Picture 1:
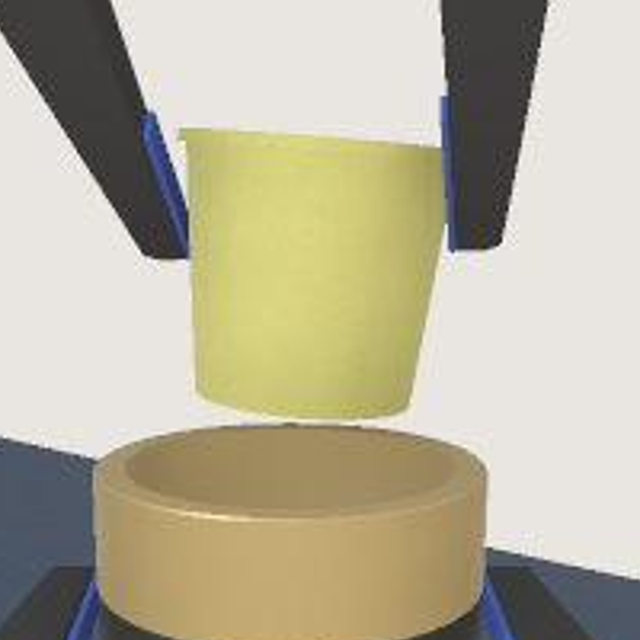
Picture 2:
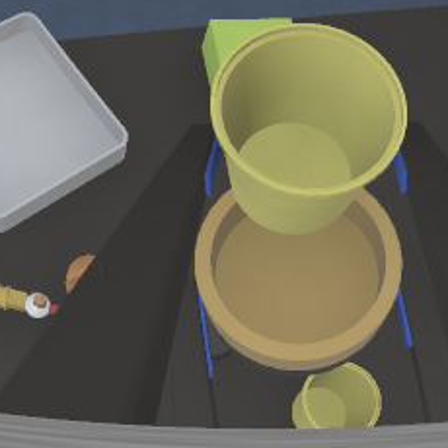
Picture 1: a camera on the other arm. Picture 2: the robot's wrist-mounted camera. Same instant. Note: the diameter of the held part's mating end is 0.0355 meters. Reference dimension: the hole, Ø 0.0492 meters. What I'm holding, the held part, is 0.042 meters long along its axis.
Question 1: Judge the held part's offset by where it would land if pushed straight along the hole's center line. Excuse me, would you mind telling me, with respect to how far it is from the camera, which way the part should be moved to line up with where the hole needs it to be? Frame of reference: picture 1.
Nearer the camera
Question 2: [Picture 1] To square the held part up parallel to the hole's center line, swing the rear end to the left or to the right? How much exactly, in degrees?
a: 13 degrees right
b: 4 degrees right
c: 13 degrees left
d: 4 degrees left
d
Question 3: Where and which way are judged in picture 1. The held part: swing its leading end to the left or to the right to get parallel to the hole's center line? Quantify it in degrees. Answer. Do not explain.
Right, 4 degrees
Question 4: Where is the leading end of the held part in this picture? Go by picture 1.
x=302, y=395
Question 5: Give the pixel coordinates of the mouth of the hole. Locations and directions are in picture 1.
x=290, y=463
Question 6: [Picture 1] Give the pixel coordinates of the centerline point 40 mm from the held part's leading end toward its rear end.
x=321, y=153
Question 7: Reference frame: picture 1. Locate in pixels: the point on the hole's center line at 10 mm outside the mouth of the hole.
x=290, y=397
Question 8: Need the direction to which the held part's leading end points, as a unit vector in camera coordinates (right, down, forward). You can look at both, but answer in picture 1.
[-0.08, 0.97, 0.23]
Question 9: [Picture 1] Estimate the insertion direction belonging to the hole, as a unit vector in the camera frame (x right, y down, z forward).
[0.00, 0.98, 0.22]
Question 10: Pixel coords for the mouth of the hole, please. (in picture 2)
x=298, y=258
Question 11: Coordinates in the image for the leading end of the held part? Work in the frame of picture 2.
x=292, y=176
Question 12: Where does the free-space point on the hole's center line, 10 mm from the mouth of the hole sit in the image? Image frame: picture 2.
x=299, y=247
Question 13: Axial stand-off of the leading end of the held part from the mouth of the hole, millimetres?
5.9 mm
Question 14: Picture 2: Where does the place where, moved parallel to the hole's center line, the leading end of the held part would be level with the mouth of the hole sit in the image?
x=292, y=184
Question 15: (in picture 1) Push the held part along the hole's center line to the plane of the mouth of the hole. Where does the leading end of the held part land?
x=302, y=430
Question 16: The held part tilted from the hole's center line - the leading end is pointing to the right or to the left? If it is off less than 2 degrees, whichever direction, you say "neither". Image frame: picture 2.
Left
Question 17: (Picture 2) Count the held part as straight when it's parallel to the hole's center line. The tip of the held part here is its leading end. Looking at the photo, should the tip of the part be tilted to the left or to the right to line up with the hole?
To the right.
